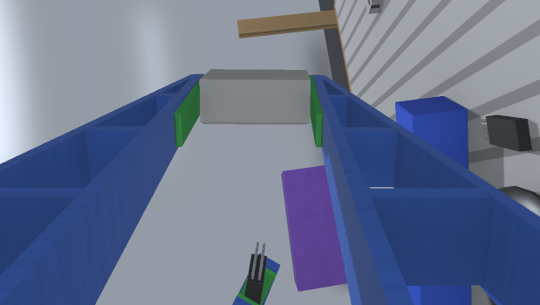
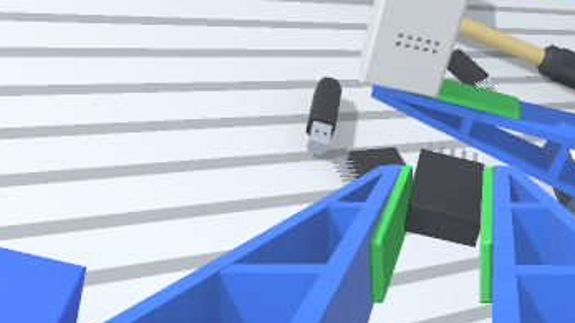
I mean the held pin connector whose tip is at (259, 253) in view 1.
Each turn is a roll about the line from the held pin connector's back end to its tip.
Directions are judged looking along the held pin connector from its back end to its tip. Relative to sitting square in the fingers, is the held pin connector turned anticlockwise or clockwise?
Clockwise
